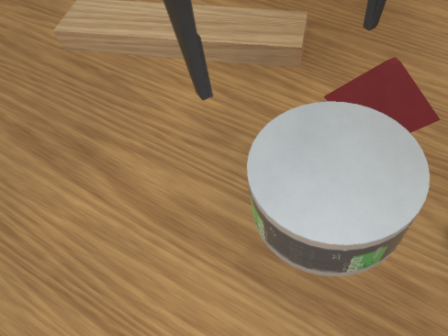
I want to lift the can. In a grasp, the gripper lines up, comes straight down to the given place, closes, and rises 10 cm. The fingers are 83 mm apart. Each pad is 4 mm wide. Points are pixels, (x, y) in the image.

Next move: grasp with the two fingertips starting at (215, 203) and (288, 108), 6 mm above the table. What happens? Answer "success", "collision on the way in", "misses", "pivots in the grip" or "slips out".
misses
